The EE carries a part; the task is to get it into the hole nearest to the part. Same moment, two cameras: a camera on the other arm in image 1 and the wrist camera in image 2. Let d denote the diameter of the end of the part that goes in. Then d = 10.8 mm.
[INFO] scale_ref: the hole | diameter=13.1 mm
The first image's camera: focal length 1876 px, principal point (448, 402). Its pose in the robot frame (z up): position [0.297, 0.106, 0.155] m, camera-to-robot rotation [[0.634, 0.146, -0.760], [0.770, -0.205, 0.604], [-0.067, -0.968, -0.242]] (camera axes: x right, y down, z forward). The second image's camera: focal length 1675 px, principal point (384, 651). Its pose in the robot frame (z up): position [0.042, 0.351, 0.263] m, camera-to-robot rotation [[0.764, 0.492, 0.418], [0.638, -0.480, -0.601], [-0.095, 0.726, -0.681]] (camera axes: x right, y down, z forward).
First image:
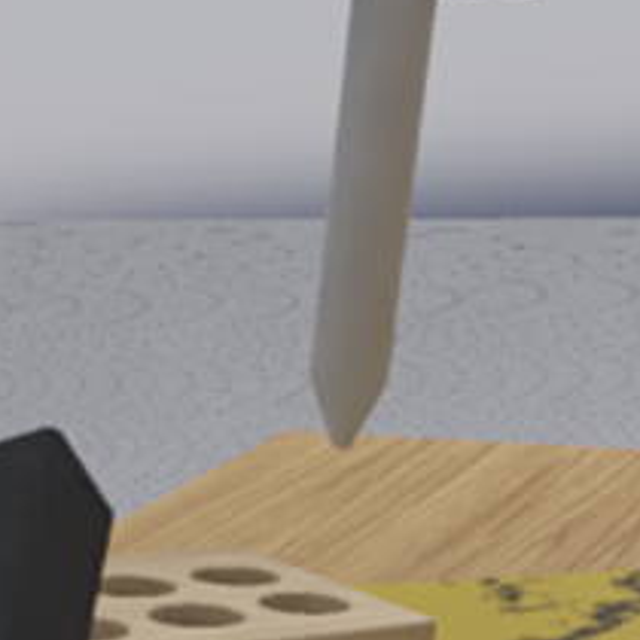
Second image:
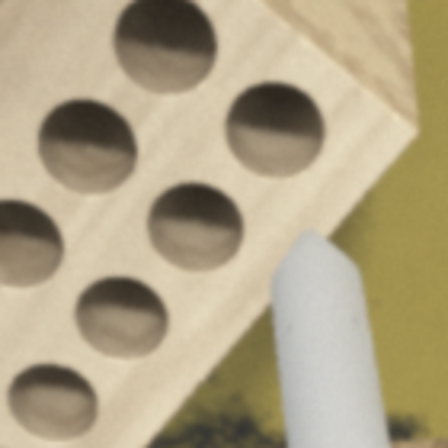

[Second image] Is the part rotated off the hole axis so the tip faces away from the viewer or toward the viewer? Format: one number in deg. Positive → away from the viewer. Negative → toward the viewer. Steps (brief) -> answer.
If it were straight, the part would be seen about 25° from end-on
It's seen about 35° from end-on
Its tail end leans 35 - 25 = 10° away from the viewer, so its tip points toward the viewer
=> -10

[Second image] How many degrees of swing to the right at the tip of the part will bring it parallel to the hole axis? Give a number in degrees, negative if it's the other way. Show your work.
Tip at (309, 238)
30 mm back along its center line: (332, 399)
If it were straight, that would be at (305, 360)
The difference has a component of 28.9 px to the right
At about 9.18 px/mm, that's 28.9 / 9.18 = 3.1 mm
Its tail end leans asin(3.1 / 30) = 6° that way, so its tip points to the left
=> 6

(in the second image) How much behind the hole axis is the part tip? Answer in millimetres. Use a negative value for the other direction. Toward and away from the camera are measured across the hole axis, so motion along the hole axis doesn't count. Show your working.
The second image: tip at (309, 238), hole at (274, 132)
The first image: tip at (340, 445), hole at (303, 602)
Let g be the gap along the axis, d the offset away from the second image's camera, and s the offset to the right in the second image
s ≈ 5.0 mm
In the second image it looks 11.8 mm out along the axis: 0.37 g + 0.93 d - 0.03 s = 11.8
In the first image it looks 21.4 mm out along the axis: 0.97 g - 0.23 d - 0.08 s = 21.4
Solving: g = 23.3 mm, d = 3.6 mm
=> 3.6

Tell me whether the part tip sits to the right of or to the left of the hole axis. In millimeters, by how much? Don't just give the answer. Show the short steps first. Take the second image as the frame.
Tip at (309, 238), hole at (274, 132)
Gap along the axis ≈ 23.2 mm
Pushed straight in, it lands at (311, 161)
Its miss has a component of 37.9 px to the right
Scale that way ≈ 7.6 px/mm
Offset = 37.9 / 7.6 = 5.0 mm
=> 5.0 mm right
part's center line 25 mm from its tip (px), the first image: (362, 267)
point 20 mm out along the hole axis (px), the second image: (270, 196)
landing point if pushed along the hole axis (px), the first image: (329, 612)

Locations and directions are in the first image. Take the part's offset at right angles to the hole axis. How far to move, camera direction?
4.9 mm away from the camera.

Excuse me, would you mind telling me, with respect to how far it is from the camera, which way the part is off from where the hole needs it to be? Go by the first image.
Too near the camera
